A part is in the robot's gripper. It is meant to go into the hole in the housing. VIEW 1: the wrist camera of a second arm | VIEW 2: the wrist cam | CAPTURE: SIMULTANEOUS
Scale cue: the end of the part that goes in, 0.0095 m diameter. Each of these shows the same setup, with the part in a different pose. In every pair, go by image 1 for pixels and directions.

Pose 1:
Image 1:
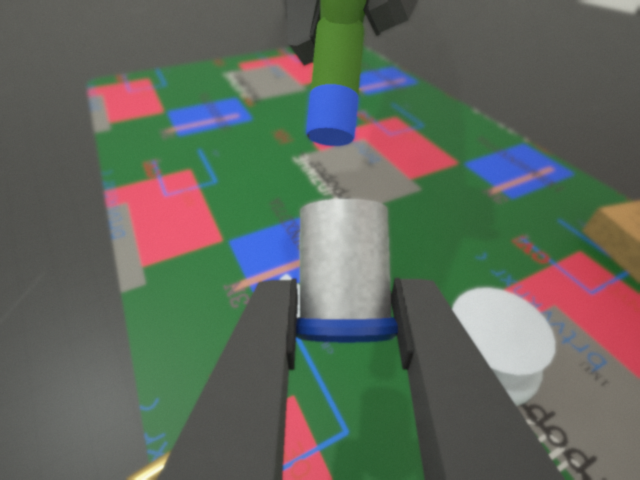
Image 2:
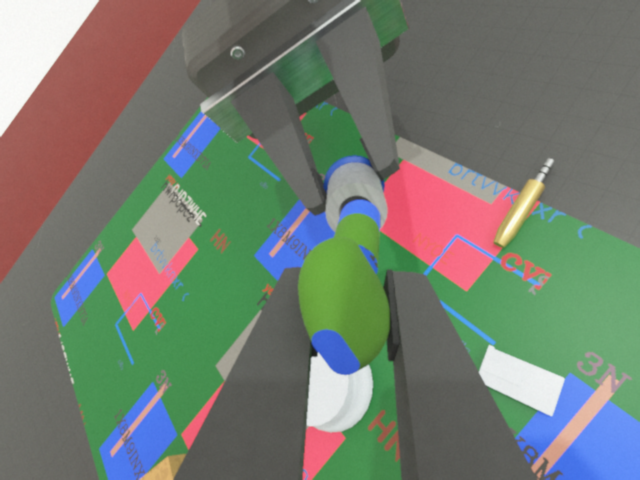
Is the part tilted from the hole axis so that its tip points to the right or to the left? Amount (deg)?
left, 6°
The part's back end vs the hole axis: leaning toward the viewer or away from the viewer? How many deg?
toward, 3°
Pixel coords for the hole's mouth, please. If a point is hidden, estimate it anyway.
[343, 211]
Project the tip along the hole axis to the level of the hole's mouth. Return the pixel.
[330, 206]
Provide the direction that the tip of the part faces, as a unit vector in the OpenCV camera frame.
[-0.10, 0.99, -0.11]
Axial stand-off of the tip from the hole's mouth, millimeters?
13.6 mm

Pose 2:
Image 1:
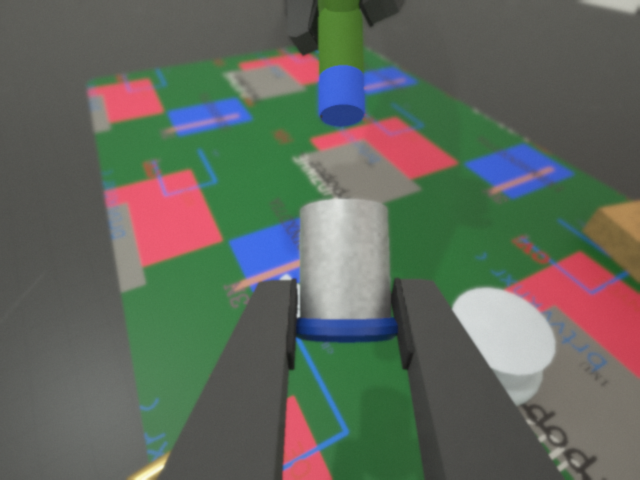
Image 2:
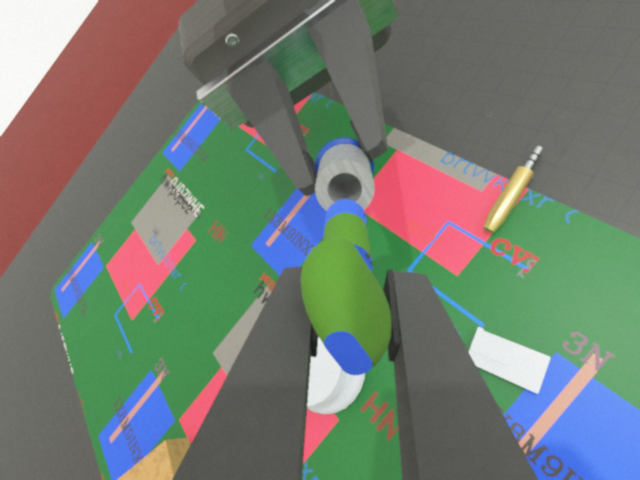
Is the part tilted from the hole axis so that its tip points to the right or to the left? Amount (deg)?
0°
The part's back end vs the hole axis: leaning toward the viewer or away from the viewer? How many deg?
0°
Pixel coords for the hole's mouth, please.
[343, 211]
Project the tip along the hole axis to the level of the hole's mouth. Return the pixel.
[343, 211]
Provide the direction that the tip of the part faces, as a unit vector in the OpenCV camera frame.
[0.00, 0.99, -0.17]
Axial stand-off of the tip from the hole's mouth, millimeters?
20.0 mm

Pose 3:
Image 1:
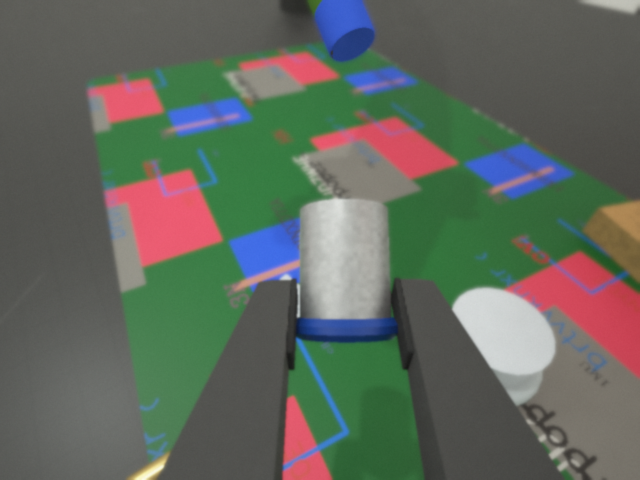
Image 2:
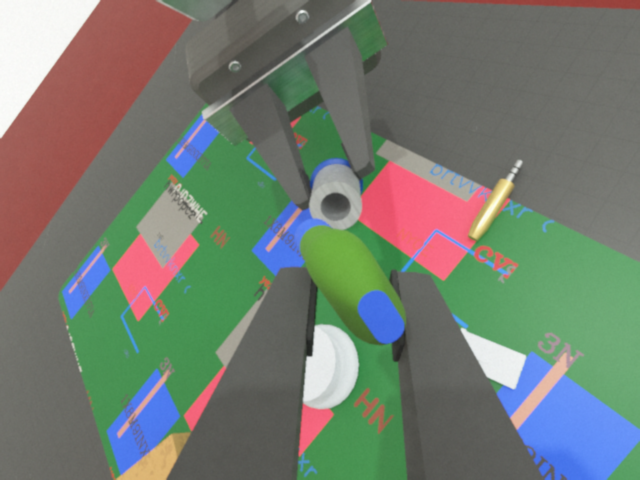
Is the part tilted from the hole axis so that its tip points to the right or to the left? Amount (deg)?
right, 20°
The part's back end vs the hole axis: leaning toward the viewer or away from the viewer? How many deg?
toward, 4°
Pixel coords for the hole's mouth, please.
[343, 211]
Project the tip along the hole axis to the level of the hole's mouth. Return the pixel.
[356, 201]
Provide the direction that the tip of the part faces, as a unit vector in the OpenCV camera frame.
[0.35, 0.93, -0.12]
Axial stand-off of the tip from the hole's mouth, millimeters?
31.0 mm

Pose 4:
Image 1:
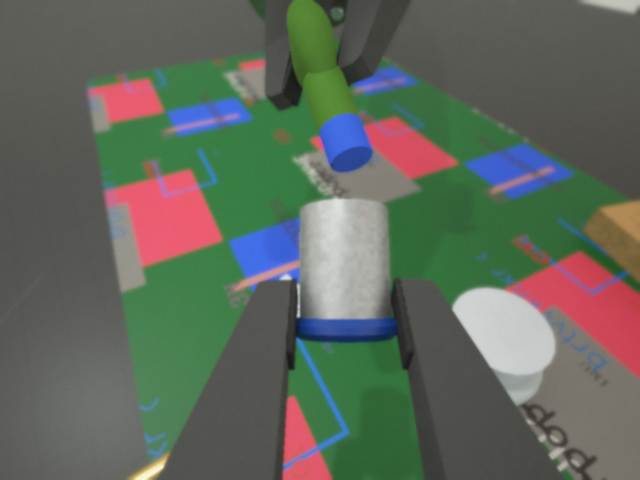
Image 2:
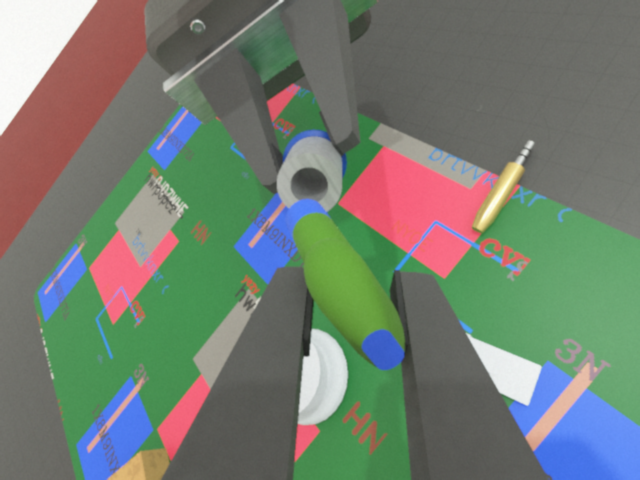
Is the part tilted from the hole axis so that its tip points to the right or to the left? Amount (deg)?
right, 16°
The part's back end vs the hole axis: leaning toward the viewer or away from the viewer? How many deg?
away, 10°
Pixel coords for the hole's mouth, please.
[343, 211]
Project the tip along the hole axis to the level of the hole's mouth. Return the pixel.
[352, 214]
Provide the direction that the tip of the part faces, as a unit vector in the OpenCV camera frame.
[0.27, 0.90, -0.34]
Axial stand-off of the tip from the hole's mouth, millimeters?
11.7 mm

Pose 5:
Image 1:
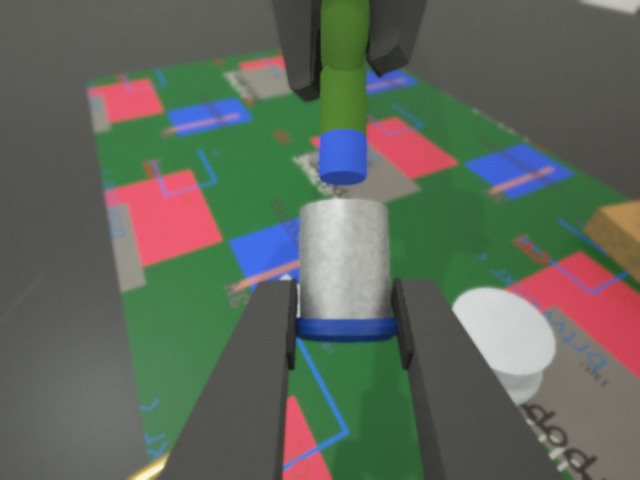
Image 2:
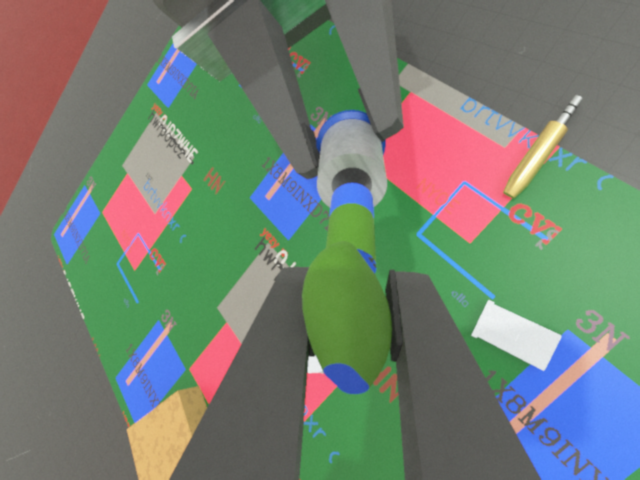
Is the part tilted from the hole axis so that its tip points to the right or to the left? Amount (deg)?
left, 1°
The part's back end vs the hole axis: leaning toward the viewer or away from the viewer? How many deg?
toward, 1°
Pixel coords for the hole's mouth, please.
[343, 211]
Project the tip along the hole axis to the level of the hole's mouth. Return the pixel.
[343, 211]
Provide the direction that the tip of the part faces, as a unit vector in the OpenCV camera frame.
[-0.02, 0.99, -0.15]
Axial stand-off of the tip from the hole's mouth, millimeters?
6.6 mm

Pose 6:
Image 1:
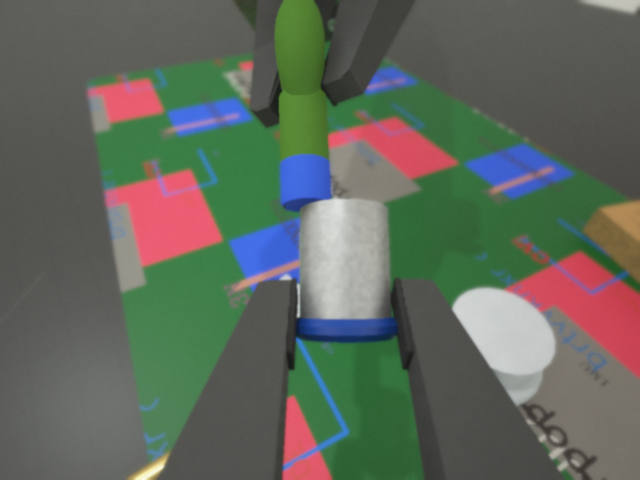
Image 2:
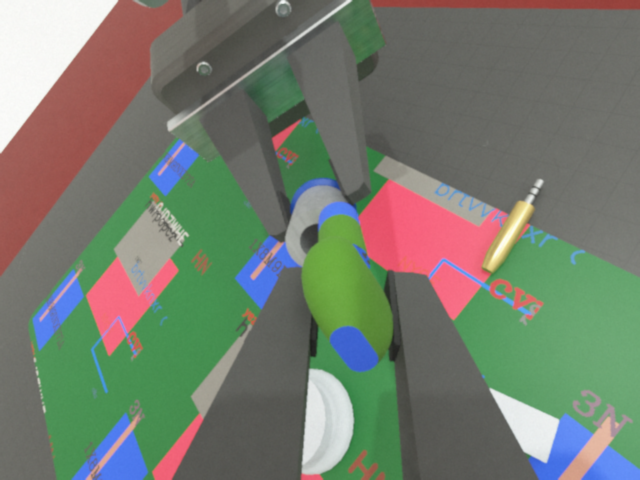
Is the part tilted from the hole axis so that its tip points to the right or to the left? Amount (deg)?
right, 2°
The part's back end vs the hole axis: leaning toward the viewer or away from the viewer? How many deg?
away, 2°
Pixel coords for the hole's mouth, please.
[343, 211]
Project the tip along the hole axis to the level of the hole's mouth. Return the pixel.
[306, 207]
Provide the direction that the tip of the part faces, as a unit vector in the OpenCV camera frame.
[0.04, 0.98, -0.21]
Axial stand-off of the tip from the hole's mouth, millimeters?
0.4 mm
